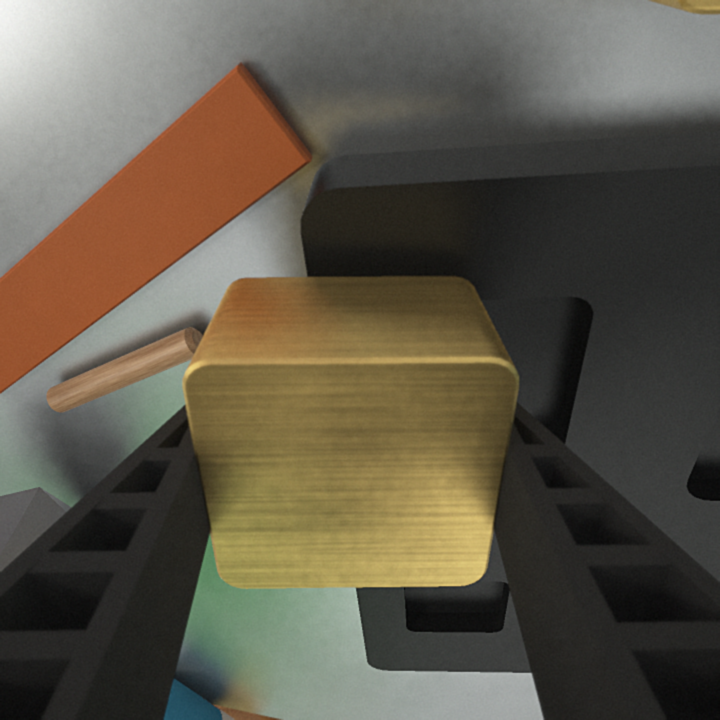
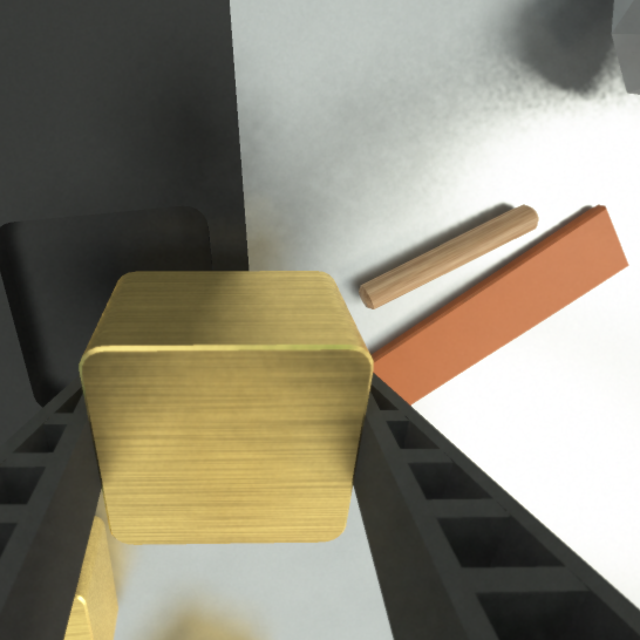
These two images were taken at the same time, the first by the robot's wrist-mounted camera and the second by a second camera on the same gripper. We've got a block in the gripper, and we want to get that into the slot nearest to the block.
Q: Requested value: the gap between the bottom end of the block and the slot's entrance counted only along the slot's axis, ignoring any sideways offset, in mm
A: 8.9 mm
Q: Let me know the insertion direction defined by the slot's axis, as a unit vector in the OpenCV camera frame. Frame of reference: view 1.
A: [0.05, -0.62, 0.78]
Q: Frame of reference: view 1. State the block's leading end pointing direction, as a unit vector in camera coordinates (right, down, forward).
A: [-0.02, -0.50, 0.87]
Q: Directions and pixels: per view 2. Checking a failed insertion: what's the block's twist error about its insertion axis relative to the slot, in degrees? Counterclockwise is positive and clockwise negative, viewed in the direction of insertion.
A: -4°
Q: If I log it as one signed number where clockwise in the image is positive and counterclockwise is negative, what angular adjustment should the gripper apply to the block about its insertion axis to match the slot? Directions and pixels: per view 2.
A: -4°
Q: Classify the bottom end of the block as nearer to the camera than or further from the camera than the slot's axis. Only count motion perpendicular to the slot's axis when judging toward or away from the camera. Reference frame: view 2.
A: further
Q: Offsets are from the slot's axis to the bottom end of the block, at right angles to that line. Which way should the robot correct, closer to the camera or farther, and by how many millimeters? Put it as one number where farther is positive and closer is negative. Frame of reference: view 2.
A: -4.9 mm
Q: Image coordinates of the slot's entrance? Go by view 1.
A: (468, 391)
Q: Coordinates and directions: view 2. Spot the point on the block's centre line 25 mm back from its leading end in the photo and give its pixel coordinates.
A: (227, 445)
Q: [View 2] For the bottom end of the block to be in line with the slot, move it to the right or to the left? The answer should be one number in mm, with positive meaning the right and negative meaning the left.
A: -24.9
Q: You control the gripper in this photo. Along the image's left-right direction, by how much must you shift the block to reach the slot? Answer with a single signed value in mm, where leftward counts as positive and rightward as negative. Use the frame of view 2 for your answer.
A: +24.9 mm
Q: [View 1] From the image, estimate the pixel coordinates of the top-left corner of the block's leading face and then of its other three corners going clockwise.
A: (225, 279), (475, 278), (453, 468), (250, 470)
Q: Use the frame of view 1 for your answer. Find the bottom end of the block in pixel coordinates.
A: (351, 384)
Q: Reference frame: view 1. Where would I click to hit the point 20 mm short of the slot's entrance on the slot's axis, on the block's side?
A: (480, 464)
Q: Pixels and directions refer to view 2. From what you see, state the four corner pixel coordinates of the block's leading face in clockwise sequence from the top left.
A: (116, 273), (335, 272), (316, 438), (137, 439)
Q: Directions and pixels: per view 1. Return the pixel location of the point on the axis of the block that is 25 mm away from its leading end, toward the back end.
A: (352, 474)
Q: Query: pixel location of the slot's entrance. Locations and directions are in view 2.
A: (116, 316)
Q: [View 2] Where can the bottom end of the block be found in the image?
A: (227, 364)
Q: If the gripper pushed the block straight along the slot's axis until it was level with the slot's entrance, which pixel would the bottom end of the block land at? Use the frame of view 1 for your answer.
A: (354, 355)
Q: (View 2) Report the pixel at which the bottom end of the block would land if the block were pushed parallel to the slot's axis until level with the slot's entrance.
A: (224, 348)
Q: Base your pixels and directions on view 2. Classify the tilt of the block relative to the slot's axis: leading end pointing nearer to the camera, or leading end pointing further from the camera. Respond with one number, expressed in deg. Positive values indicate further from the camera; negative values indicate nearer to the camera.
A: -9
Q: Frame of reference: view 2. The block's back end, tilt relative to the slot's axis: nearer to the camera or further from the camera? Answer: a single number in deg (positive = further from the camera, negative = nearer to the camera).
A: 9
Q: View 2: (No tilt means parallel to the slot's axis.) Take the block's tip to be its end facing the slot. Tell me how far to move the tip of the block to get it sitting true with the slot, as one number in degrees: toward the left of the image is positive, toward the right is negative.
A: 2°
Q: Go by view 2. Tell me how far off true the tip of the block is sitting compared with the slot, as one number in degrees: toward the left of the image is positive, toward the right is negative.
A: -2°
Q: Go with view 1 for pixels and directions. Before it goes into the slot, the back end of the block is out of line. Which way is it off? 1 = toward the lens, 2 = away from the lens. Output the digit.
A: 1
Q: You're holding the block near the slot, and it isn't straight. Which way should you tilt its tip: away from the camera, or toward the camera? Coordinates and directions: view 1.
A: toward
